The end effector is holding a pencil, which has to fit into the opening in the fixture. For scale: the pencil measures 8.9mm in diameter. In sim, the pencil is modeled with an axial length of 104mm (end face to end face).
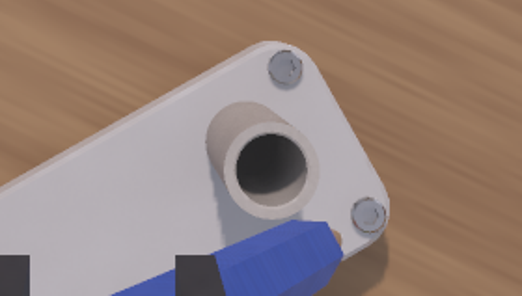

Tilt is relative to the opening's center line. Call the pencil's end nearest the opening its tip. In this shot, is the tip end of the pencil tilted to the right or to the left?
It's tilted to the right.

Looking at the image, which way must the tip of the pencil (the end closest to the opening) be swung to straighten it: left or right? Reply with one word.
left

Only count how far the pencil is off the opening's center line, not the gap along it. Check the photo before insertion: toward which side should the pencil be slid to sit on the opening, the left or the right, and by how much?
The left, 4.9 mm

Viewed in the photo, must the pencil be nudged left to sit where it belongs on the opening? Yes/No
Yes

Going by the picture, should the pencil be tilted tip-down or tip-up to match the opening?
tip-up

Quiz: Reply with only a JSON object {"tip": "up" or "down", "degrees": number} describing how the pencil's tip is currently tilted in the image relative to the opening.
{"tip": "down", "degrees": 3}

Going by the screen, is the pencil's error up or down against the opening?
The error is down on the screen.
